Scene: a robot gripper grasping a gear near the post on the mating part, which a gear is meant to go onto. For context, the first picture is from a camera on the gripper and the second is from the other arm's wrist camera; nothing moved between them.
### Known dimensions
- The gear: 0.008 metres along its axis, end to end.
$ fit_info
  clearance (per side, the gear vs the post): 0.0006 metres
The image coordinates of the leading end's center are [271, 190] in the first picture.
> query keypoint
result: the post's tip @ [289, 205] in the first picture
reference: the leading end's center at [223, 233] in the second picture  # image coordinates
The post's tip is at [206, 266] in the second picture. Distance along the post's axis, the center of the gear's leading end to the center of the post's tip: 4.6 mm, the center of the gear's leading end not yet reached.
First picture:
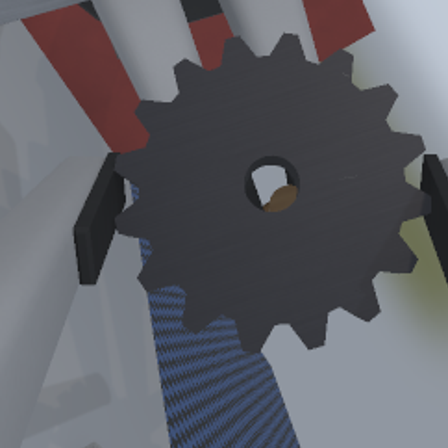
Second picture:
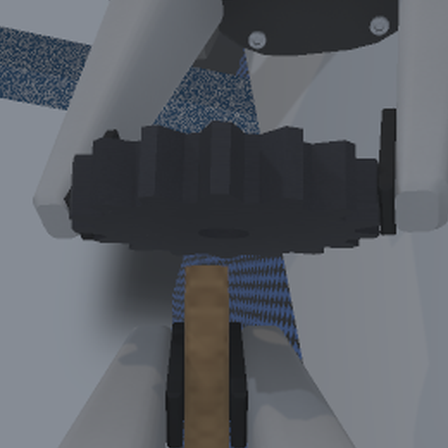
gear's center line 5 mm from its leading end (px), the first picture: [271, 186]
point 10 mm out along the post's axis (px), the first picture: [292, 191]
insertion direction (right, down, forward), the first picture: [0.01, 0.35, 0.94]
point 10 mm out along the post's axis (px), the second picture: [206, 198]
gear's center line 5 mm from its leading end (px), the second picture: [224, 199]
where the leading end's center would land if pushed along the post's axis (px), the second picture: [223, 265]
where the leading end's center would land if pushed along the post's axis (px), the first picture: [270, 197]
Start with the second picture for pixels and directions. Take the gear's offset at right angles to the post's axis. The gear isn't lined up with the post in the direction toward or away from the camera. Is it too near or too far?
Too near
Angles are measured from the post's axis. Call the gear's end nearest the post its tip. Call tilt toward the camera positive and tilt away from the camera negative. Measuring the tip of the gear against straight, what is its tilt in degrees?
+5°
